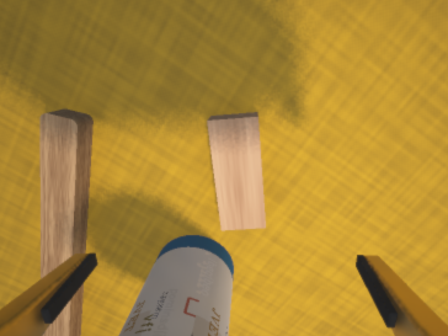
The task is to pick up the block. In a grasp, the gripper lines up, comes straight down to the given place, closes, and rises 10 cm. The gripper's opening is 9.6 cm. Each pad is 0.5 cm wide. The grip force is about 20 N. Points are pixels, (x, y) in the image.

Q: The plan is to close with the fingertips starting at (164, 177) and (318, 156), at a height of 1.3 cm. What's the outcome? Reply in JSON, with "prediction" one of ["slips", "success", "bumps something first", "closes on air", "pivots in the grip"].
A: {"prediction": "success"}
